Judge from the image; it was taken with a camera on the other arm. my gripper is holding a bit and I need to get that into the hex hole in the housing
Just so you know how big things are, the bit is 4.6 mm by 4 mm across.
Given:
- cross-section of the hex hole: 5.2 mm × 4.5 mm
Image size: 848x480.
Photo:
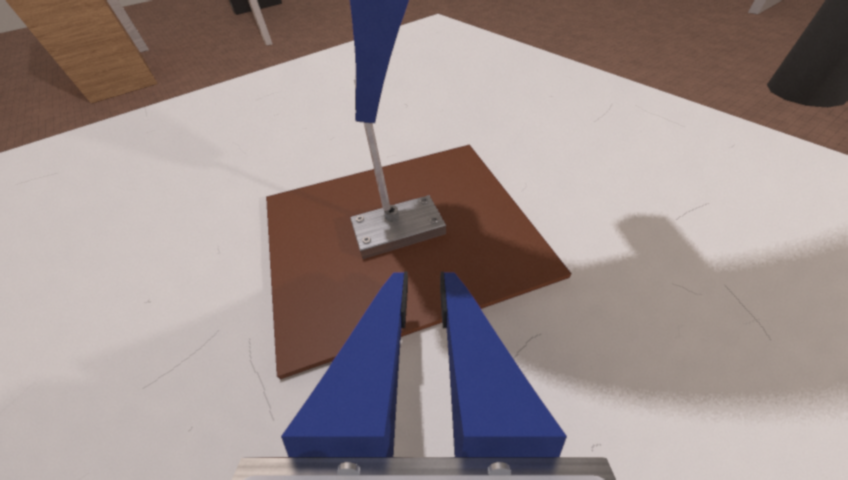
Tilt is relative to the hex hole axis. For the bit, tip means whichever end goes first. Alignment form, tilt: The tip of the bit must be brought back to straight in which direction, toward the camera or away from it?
The tip must be brought back 11.1° away from the camera.

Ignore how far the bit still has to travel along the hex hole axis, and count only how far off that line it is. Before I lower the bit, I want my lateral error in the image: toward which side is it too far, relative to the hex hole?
The left.
